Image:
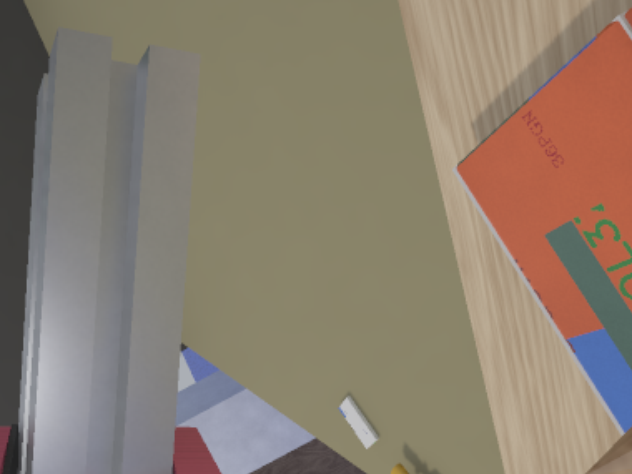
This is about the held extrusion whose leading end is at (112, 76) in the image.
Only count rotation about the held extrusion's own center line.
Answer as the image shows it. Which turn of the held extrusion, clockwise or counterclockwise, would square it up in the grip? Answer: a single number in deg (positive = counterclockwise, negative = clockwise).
+12

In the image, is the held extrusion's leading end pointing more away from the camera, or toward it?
away

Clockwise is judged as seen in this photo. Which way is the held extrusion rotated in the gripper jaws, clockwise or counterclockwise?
clockwise
